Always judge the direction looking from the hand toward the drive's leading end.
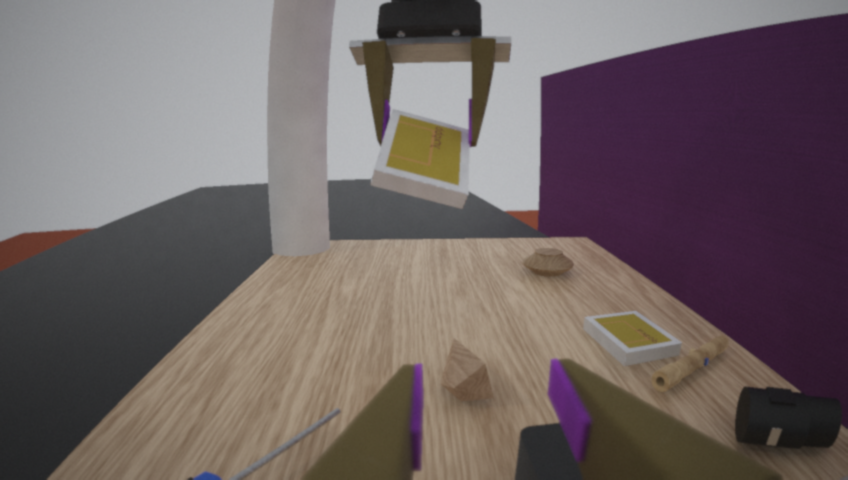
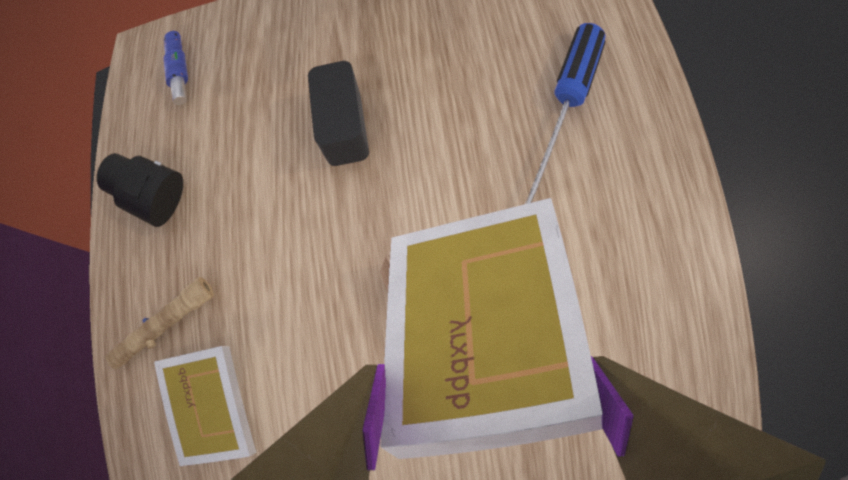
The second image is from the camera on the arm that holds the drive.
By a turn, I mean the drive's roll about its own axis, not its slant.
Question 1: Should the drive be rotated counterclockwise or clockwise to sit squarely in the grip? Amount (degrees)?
clockwise, 18 degrees
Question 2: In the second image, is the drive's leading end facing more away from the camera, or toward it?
away
